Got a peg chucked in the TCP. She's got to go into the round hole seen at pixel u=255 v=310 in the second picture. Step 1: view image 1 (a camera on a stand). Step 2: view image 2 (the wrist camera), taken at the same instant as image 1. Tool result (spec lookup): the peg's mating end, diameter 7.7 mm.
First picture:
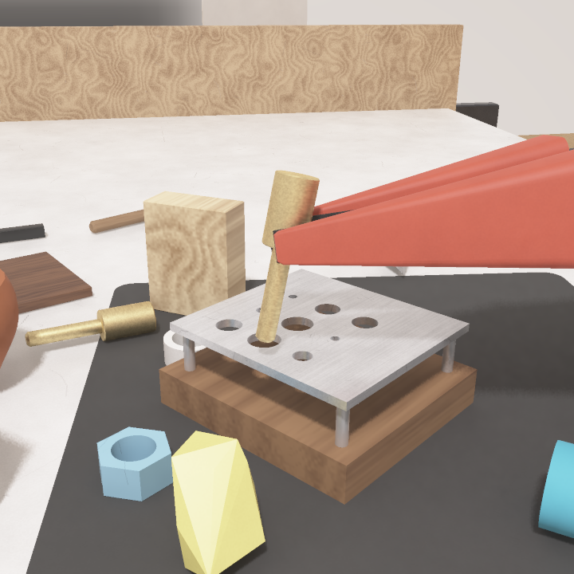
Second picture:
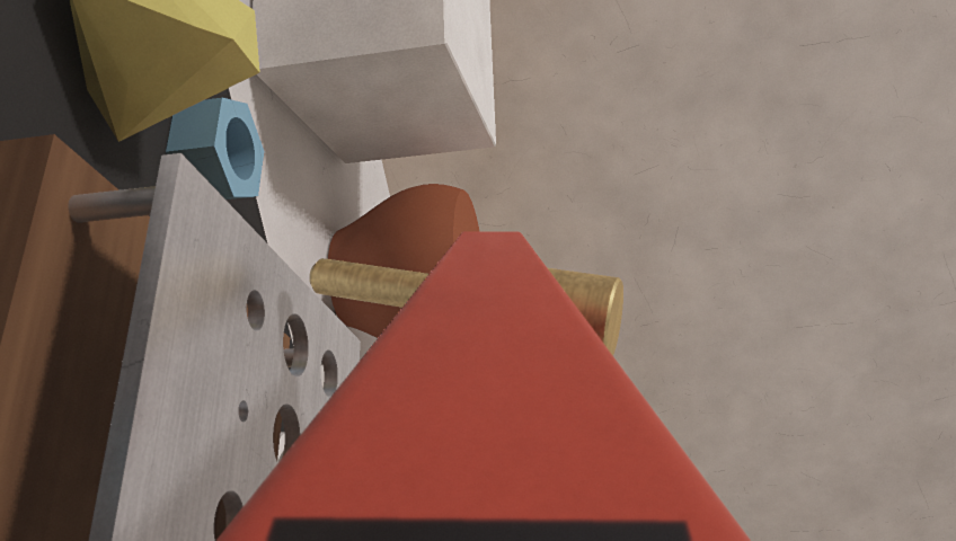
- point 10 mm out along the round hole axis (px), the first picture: (302,333)
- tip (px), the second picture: (315,275)
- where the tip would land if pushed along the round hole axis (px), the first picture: (264,358)
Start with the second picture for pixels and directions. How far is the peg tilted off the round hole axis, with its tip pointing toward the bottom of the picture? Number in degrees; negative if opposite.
-12
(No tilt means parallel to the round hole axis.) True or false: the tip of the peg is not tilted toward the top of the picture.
False
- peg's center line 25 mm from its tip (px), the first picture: (277,278)
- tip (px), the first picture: (264,340)
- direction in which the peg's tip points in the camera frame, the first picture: [-0.19, 0.96, 0.22]
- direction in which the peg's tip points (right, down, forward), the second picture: [-0.94, -0.13, 0.31]
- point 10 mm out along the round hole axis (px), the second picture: (302,306)
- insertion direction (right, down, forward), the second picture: [-0.98, 0.08, 0.18]
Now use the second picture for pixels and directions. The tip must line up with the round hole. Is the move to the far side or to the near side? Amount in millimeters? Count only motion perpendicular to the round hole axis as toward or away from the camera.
14 mm to the near side
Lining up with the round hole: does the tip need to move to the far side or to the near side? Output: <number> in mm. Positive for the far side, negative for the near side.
-14
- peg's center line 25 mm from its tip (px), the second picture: (423,291)
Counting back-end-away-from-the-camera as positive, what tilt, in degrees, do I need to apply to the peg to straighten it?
8 degrees
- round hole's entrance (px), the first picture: (302,355)
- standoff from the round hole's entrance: 8 mm
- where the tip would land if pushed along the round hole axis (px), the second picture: (281,278)
